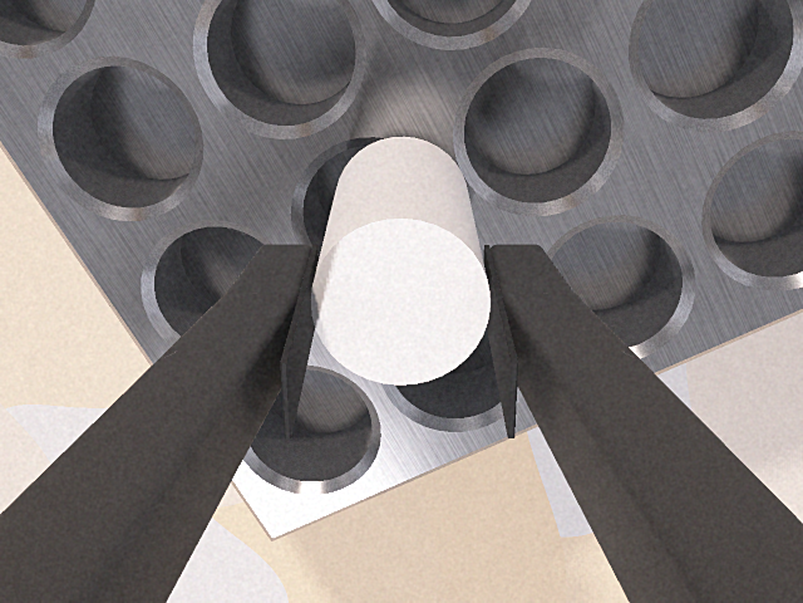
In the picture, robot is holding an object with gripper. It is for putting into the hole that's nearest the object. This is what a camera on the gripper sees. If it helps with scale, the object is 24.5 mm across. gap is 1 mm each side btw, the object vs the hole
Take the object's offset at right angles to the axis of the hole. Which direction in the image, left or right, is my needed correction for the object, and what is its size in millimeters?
Left, 4.8 mm
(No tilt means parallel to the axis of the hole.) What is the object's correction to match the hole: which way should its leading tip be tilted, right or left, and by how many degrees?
Right, 2 degrees
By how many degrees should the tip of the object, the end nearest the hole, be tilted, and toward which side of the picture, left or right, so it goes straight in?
2° to the right
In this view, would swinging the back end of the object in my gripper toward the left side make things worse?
No
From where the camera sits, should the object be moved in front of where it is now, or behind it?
behind
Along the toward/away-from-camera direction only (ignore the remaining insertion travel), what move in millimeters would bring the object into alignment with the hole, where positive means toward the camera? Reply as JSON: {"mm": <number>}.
{"mm": -4.5}
